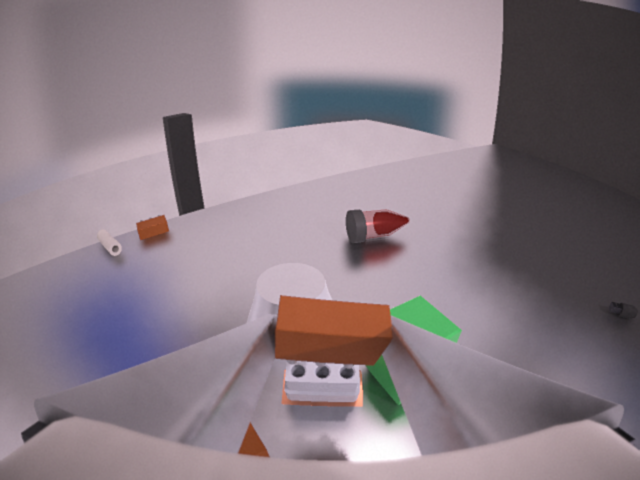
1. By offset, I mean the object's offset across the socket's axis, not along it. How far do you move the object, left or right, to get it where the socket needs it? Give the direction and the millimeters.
0.8 mm right

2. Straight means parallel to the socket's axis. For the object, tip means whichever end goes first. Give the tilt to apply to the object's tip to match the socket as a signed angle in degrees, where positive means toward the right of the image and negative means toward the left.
+8.1°

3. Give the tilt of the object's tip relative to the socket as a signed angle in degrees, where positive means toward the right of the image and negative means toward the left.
-8.1°

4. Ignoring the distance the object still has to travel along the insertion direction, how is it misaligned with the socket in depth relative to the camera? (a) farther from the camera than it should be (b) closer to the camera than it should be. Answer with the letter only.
b

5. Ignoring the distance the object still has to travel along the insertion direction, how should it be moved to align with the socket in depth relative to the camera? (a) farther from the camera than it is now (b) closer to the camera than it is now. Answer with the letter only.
a
